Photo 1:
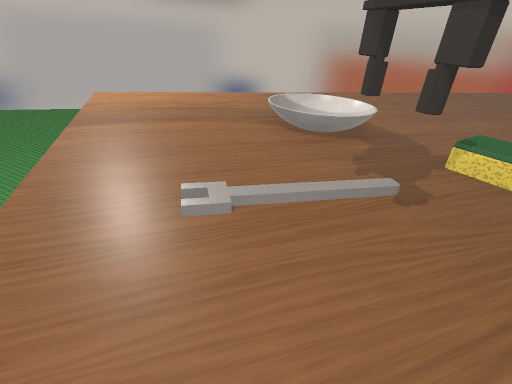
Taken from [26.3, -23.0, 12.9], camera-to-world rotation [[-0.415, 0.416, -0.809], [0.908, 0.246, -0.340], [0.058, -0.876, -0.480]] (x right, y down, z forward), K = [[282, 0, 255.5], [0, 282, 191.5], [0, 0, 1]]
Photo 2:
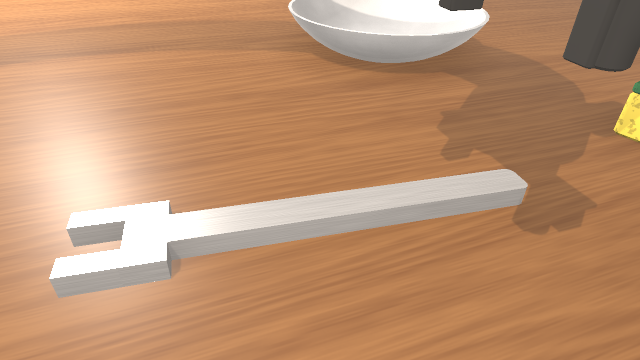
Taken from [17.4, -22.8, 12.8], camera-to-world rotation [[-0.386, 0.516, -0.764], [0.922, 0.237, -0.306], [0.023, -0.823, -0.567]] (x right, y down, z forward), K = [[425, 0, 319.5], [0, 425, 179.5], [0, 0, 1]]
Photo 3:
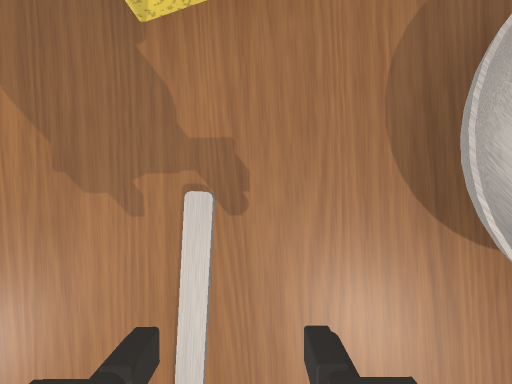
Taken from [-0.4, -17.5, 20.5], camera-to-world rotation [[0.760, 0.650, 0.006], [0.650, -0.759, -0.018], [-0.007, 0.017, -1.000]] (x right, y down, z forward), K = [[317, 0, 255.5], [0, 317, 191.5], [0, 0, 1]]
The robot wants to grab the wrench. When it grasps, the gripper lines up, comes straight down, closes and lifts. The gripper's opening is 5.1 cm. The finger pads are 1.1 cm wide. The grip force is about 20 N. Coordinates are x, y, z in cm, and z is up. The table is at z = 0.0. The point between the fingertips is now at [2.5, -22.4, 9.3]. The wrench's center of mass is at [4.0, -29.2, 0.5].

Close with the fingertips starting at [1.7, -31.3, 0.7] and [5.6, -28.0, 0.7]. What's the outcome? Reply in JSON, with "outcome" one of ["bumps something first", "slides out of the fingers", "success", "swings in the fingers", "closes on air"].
{"outcome": "success"}
